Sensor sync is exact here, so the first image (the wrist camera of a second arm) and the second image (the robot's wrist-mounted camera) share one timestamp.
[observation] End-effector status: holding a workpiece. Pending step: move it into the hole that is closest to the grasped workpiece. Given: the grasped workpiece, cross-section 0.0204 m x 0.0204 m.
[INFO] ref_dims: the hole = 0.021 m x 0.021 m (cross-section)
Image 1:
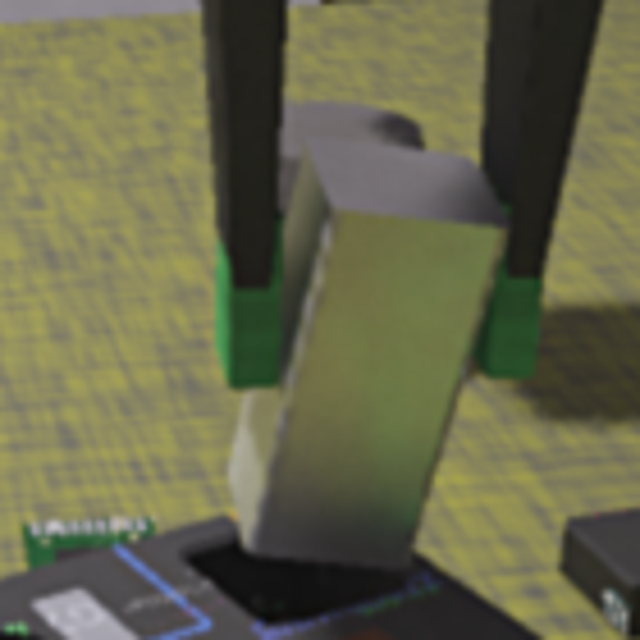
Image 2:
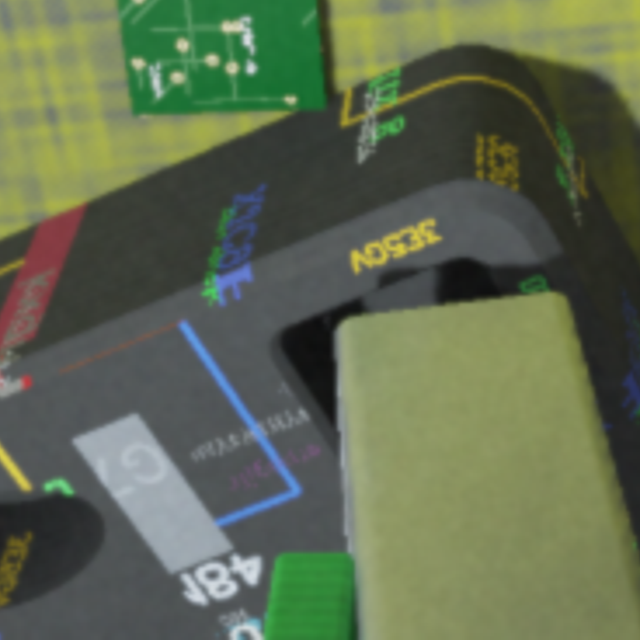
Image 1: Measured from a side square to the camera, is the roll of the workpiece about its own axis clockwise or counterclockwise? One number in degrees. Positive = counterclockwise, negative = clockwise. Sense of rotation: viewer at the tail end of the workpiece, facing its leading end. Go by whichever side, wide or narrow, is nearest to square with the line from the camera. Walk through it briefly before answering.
Across its leading end, its midline runs from (235, 508) to (396, 524)
Square to the camera, that would run from (236, 495) to (397, 537)
So it's rolled about 17° counterclockwise
Answer: 17

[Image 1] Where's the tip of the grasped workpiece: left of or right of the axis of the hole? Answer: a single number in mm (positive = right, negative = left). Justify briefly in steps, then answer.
Leading end at (316, 516), hole at (295, 566)
Gap along the axis ≈ 5.0 mm
Pushed straight in, it lands at (314, 551)
Its miss has a component of 18.1 px right
Scale that way ≈ 8.11 px/mm
Offset = 18.1 / 8.11 = 2.2 mm
Answer: 2.2

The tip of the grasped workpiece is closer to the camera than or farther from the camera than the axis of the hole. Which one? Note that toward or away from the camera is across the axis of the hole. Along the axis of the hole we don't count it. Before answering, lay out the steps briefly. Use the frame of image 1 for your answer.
Image 1: leading end at (316, 516), hole at (295, 566)
Image 2: leading end at (454, 392), hole at (423, 382)
Let g be the gap along the axis, d the offset away from image 1's camera, and s the offset to the right in image 1
s ≈ 2.2 mm
In image 1 it looks 6.4 mm out along the axis: 0.87 g + 0.5 d = 6.4
In image 2 it looks 0.7 mm out along the axis: 0.69 g - 0.72 d + 0.09 s = 0.7
Solving: g = 5.0 mm, d = 4.1 mm
Answer: Farther

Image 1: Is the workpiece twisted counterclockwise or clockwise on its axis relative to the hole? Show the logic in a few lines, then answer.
Across its leading end, its midline runs from (235, 508) to (396, 524)
Matched to the hole, that would run from (248, 528) to (381, 504)
So it's rolled about 26° clockwise
Answer: Clockwise

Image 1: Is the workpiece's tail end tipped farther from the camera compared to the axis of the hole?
No

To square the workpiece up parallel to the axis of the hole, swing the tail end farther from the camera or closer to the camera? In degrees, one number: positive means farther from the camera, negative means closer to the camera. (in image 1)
2

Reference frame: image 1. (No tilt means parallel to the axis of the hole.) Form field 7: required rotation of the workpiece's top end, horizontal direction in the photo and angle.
Left, 10°
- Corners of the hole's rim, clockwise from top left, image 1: (177, 551), (315, 511), (416, 582), (272, 627)
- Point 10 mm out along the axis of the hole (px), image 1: (298, 495)
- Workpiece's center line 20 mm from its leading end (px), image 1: (353, 375)
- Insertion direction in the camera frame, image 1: [0.02, 0.87, 0.49]
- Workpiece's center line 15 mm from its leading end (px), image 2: (480, 545)
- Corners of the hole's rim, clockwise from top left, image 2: (269, 341), (475, 256), (574, 422), (375, 500)
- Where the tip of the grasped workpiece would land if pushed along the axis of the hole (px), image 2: (455, 350)

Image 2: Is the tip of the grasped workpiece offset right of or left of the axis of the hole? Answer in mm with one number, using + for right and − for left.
2.8

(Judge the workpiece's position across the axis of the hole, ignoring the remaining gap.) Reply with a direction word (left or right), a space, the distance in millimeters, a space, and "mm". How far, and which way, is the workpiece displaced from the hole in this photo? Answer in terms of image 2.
right 2.8 mm
